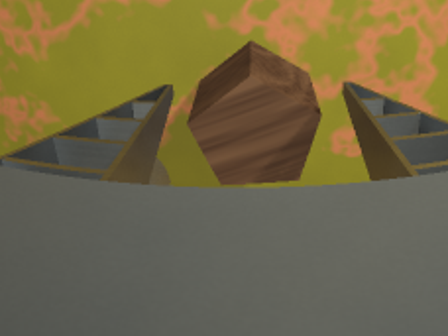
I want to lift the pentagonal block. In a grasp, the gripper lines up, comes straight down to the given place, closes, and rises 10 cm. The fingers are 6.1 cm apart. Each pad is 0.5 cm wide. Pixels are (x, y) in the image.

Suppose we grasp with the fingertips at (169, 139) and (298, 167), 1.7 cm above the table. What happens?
It slips out as the fingers close.
